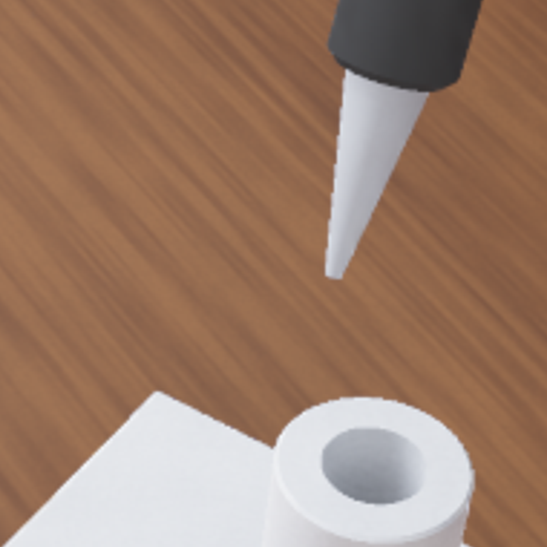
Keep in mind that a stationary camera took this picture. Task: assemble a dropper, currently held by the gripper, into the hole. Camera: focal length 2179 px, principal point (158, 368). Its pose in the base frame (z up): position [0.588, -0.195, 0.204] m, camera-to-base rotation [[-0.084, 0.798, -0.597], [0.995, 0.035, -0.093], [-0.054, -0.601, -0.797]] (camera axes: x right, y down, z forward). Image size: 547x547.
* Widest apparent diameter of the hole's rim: 108 px
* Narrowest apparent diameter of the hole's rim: 76 px
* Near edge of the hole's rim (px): (368, 503)
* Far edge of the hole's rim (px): (379, 428)
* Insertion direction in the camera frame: [-0.05, 0.72, 0.69]
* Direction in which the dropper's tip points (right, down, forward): [-0.22, 0.89, 0.41]
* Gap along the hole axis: 6.4 mm
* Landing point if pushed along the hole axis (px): (326, 322)
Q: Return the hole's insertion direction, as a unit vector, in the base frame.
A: [0.17, -0.09, -0.98]
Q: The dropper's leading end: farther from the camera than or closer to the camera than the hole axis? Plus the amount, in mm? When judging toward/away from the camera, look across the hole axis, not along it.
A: Farther, 19.0 mm
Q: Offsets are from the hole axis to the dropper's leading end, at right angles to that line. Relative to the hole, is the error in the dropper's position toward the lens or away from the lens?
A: Away from the lens
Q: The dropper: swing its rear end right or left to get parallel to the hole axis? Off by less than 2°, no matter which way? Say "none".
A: Left
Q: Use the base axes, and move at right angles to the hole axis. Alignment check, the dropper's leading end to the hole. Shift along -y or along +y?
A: +y
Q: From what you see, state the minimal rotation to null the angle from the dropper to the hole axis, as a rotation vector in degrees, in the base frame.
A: [8, 19, 0]
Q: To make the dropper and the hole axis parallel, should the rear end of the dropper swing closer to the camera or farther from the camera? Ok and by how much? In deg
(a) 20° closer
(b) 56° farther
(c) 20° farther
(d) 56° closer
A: a
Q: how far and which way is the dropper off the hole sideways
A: 6.8 mm left
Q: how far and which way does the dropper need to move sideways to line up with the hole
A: 6.8 mm right
